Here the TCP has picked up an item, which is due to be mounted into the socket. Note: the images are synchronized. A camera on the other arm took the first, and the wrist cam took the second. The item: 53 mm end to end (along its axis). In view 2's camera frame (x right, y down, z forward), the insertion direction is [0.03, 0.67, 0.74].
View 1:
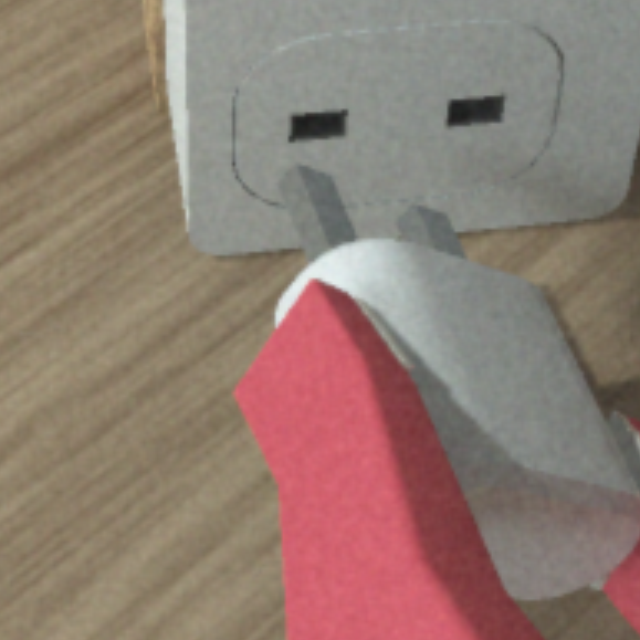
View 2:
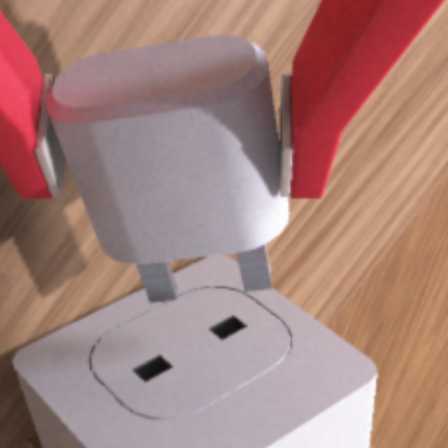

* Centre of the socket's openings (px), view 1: [397, 118]
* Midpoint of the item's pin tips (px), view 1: [363, 196]
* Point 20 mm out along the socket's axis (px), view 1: [426, 232]
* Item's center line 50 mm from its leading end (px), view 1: [502, 521]
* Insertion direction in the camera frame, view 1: [-0.12, -0.68, 0.72]
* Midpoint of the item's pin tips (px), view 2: [211, 291]
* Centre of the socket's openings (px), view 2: [191, 347]
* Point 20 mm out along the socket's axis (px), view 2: [182, 279]
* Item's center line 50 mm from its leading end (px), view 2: [157, 87]
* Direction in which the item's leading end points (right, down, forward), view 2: [0.15, 0.59, 0.79]
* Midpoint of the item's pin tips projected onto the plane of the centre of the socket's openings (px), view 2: [214, 334]
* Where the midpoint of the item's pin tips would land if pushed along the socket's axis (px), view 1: [346, 123]

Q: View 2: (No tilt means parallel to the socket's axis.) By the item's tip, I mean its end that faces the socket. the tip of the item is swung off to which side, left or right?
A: right

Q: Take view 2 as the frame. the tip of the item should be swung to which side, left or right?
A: left

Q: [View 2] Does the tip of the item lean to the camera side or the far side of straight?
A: It leans to the far side, by 5°.

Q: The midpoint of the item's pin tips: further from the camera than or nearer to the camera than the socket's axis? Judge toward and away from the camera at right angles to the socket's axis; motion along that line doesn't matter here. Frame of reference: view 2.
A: Further

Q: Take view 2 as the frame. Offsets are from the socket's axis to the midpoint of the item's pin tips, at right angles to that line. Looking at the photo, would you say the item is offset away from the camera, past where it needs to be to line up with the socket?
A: Yes

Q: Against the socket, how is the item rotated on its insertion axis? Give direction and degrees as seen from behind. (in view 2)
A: Clockwise 39°
